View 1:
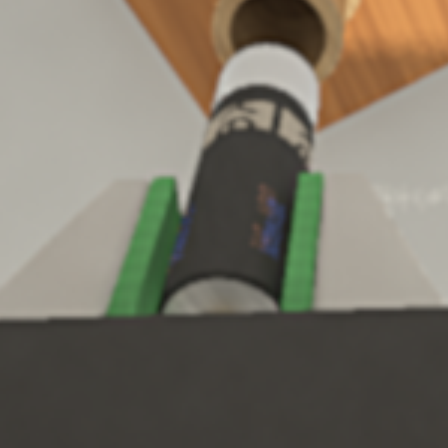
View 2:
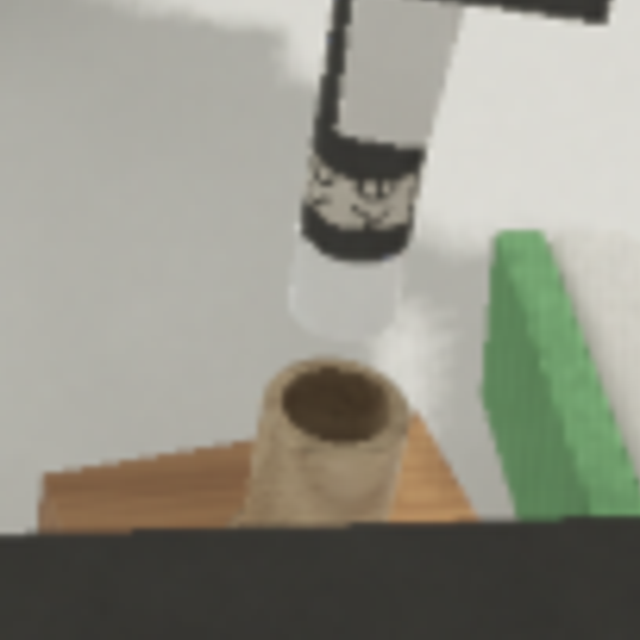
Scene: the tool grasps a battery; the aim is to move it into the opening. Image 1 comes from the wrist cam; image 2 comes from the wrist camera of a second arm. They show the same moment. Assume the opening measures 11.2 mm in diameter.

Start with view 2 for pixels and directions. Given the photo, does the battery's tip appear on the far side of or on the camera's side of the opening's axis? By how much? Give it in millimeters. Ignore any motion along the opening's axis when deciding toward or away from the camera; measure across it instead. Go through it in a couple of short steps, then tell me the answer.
View 2: tip at (342, 308), opening at (337, 405)
View 1: tip at (269, 90), opening at (277, 36)
Let g be the gap along the axis, d the offset away from view 2's camera, and s the offset to the right in view 2
s ≈ -1.3 mm
In view 2 it looks 9.3 mm out along the axis: 0.74 g + 0.67 d = 9.3
In view 1 it looks 0.3 mm across the axis (right is positive): -0.96 d - 0.27 s = 0.3
Solving: g = 12.5 mm, d = 0.1 mm
Answer: far side, 0.1 mm

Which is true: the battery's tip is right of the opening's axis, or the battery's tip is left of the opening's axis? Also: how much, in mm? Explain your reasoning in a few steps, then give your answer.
Tip at (342, 308), opening at (337, 405)
Gap along the axis ≈ 12.5 mm
Pushed straight in, it lands at (324, 402)
Its miss has a component of 12.8 px left
Scale that way ≈ 10.06 px/mm
Offset = 12.8 / 10.06 = 1.3 mm
Answer: left, 1.3 mm

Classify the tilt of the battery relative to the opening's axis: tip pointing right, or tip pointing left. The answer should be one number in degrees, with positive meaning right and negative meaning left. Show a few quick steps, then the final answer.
Tip at (342, 308)
10 mm back along its center line: (355, 228)
If it were straight, that would be at (357, 228)
The difference has a component of 1.4 px left
At about 10.75 px/mm, that's 1.4 / 10.75 = 0.1 mm
Its rear end leans asin(0.1 / 10) = 1° that way, so its tip points right
Answer: 1

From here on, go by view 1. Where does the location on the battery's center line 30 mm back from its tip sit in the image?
(241, 236)

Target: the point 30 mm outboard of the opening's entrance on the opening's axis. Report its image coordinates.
(253, 153)

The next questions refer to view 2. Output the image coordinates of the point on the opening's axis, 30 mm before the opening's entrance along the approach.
(382, 167)

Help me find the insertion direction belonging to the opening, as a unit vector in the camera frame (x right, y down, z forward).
[-0.06, 0.68, 0.73]

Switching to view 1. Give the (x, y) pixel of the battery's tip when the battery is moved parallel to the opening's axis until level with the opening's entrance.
(278, 46)
